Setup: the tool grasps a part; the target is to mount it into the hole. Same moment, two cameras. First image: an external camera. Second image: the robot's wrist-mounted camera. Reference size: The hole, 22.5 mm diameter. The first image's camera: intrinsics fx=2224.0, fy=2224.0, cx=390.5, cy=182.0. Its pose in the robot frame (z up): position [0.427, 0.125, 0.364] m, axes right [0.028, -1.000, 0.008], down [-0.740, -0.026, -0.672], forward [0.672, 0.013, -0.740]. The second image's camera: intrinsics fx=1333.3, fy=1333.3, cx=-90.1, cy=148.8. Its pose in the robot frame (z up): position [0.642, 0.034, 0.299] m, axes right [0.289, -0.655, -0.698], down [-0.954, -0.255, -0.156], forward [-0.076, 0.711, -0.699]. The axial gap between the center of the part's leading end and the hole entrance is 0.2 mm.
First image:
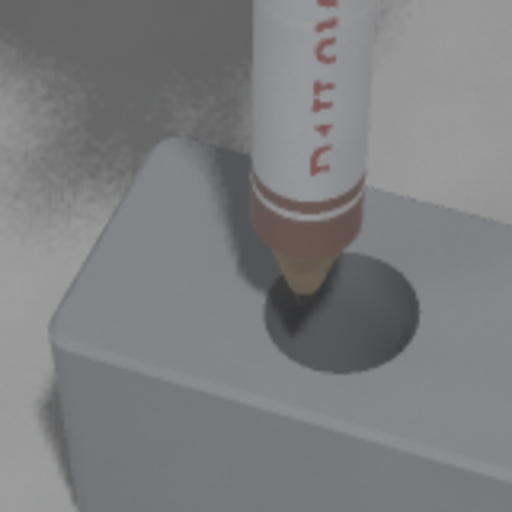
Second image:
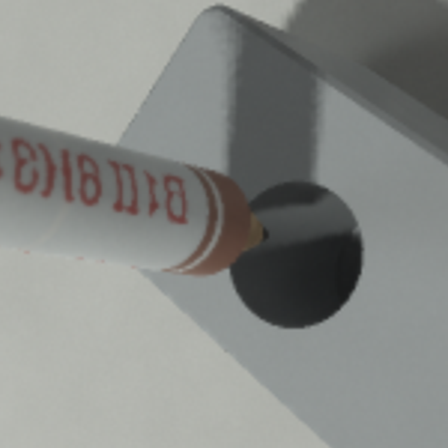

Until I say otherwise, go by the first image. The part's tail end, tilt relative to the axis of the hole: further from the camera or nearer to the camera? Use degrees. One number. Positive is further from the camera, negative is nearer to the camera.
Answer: 0

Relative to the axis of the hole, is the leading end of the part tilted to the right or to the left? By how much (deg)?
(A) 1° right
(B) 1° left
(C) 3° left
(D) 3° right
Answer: C

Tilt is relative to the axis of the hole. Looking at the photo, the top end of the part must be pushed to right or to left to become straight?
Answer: left

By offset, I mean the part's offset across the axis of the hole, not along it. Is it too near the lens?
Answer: No

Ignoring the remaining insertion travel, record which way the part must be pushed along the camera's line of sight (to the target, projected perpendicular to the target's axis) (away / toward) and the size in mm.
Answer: Toward, 1.6 mm
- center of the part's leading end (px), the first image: (303, 303)
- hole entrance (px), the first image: (341, 311)
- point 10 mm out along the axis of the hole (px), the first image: (341, 266)
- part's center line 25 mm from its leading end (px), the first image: (308, 187)
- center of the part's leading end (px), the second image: (264, 235)
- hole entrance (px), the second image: (293, 254)
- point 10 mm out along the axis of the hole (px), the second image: (259, 247)
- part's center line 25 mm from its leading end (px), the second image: (180, 218)
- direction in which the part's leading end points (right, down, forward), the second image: [0.67, 0.14, 0.73]
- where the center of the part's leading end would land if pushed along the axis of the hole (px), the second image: (265, 235)
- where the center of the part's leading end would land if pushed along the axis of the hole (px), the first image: (303, 303)
